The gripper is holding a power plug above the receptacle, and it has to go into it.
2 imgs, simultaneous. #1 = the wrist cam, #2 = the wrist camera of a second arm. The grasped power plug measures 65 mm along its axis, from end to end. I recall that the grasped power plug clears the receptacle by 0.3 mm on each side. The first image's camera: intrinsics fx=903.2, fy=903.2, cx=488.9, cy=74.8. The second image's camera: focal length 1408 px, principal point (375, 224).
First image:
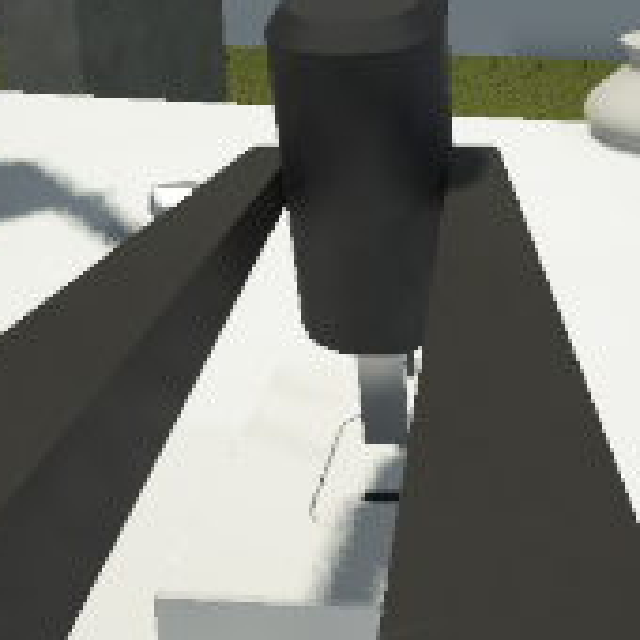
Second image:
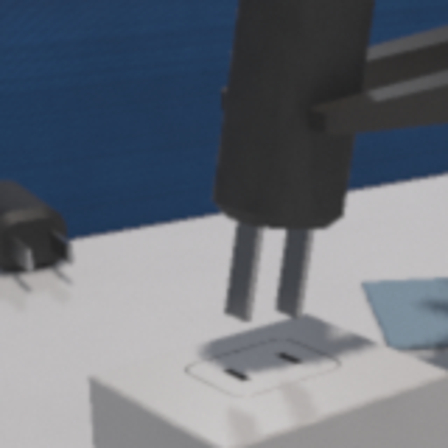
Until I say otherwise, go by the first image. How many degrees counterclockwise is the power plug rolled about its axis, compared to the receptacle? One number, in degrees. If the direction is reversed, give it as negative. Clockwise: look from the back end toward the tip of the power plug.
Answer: +4
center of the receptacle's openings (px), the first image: (395, 467)
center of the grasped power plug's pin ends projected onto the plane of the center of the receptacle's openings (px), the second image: (264, 366)
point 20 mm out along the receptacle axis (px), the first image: (392, 346)
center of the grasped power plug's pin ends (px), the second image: (263, 316)

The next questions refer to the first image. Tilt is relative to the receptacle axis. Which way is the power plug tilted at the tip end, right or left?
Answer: Right
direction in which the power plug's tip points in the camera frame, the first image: [0.02, 0.91, 0.42]
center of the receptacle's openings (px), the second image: (263, 366)
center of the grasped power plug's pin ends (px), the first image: (392, 407)
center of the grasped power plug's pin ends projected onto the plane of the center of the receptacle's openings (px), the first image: (394, 468)
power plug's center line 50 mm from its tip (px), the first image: (366, 102)
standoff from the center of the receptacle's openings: 1.02 cm

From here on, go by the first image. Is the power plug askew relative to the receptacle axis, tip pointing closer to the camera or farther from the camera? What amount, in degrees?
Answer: farther, 11°

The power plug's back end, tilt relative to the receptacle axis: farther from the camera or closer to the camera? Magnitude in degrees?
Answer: closer, 11°
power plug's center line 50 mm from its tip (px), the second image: (300, 55)
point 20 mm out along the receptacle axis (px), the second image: (260, 267)
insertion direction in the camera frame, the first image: [0.00, 0.97, 0.24]
